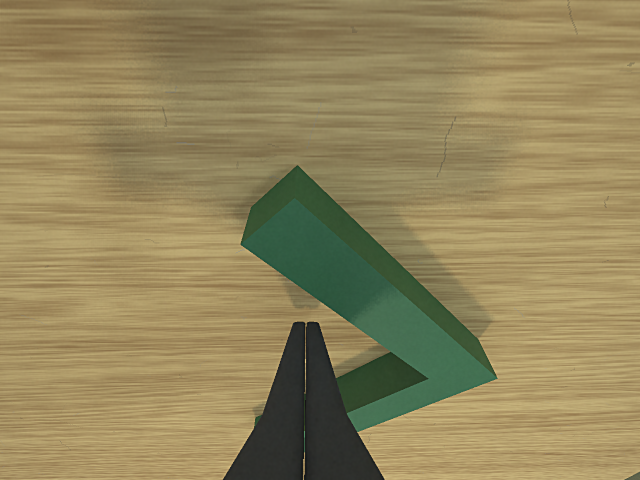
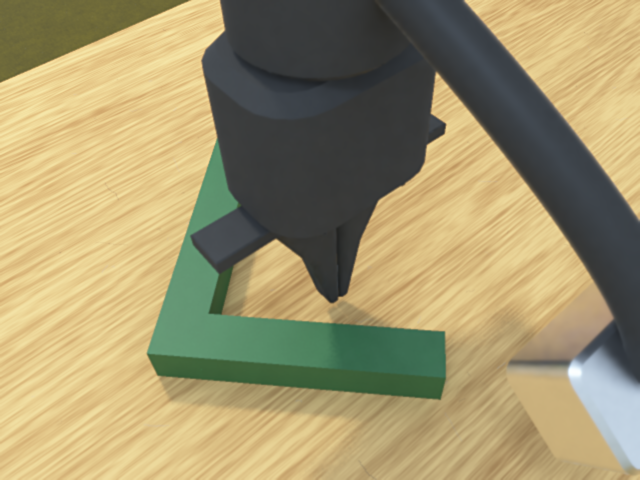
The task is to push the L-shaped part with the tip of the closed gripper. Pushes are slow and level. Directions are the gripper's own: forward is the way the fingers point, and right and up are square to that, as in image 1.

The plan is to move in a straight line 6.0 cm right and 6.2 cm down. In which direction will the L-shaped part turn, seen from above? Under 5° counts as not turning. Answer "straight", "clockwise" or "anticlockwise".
straight

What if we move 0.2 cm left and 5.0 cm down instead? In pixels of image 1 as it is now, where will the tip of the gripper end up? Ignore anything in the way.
(299, 393)

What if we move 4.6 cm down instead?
(305, 388)
